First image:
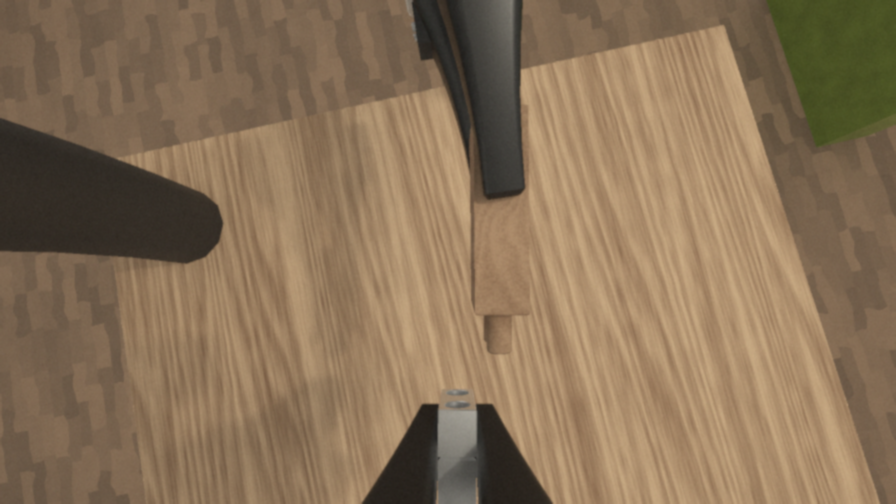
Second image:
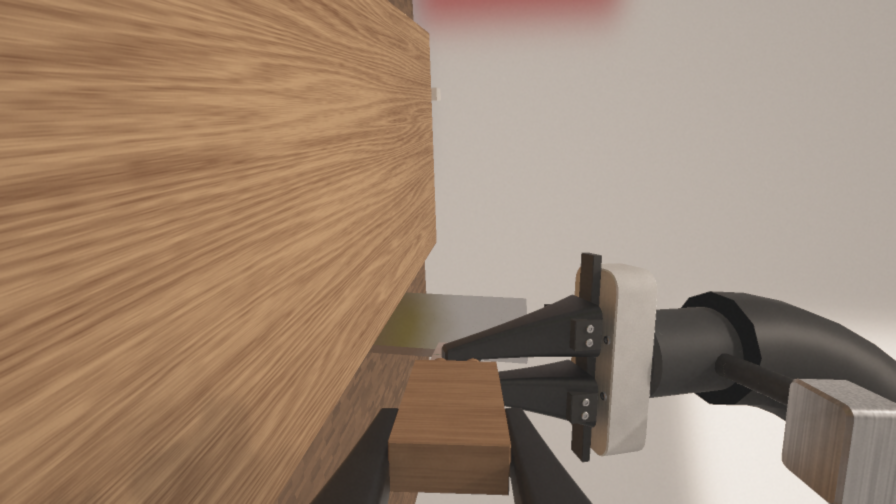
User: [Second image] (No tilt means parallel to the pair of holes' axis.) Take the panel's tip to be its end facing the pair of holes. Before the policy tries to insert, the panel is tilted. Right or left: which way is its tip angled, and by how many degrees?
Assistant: Left, 5 degrees
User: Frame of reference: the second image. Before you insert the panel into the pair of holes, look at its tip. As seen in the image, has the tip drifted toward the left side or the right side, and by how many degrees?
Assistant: The left side, 5 degrees
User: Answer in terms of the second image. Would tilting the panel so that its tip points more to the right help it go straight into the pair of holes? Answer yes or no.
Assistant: yes
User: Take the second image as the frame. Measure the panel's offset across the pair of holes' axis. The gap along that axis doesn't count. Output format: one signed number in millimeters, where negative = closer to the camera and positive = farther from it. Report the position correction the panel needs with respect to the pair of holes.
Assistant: 14.5
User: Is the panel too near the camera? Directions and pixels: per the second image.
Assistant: Yes
